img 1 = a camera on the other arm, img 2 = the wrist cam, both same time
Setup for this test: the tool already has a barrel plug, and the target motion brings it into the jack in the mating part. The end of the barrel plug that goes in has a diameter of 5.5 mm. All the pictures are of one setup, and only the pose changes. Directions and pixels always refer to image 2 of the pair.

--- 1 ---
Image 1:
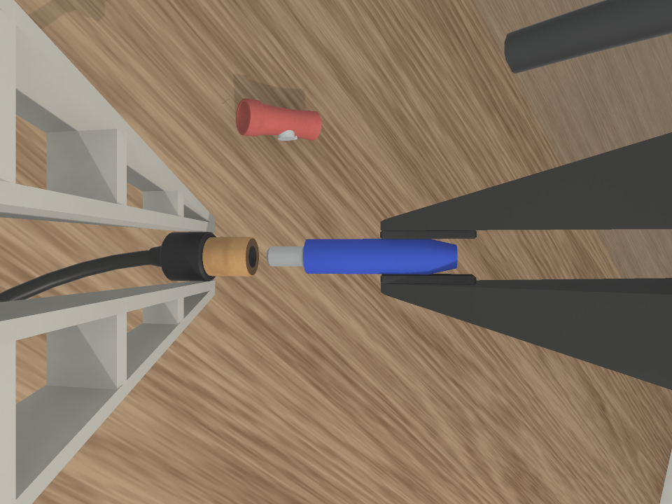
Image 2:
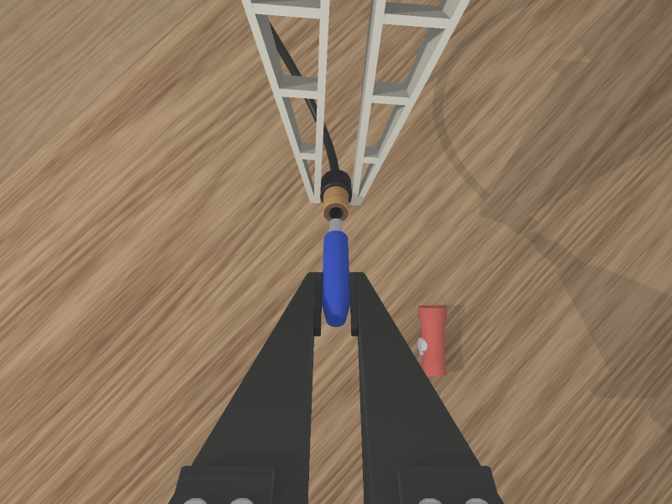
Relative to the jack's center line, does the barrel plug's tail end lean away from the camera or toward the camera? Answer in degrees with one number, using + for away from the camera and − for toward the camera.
0
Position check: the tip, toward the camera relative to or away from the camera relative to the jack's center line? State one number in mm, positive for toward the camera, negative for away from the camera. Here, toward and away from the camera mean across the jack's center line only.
-2
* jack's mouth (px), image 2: (336, 213)

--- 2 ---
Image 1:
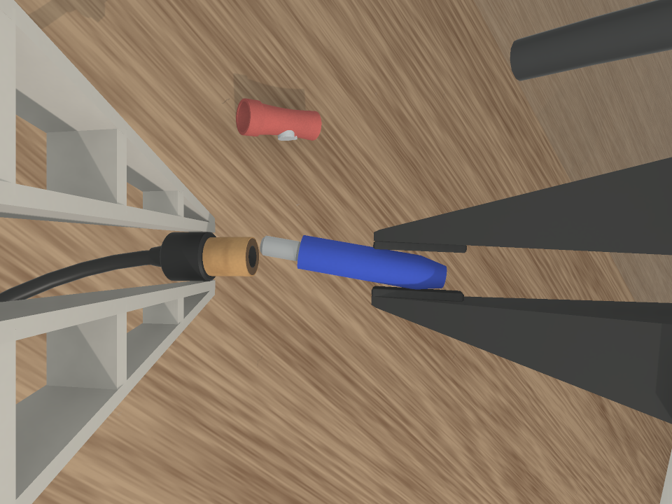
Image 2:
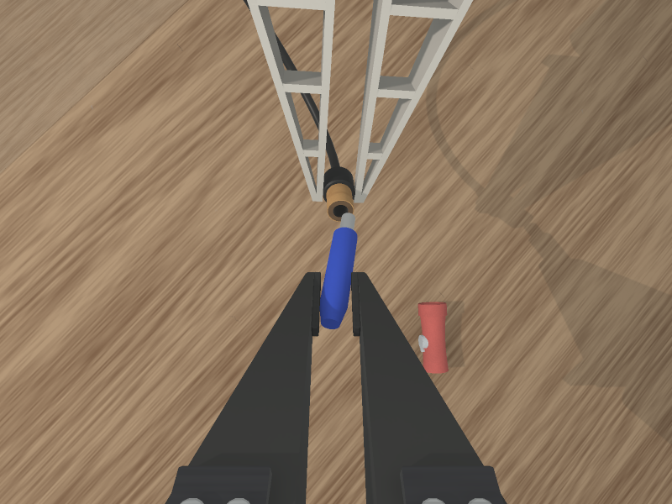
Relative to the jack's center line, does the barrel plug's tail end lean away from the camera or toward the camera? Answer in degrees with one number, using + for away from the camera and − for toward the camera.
+5
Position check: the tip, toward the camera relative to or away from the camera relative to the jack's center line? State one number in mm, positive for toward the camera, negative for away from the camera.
-1
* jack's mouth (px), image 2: (340, 211)
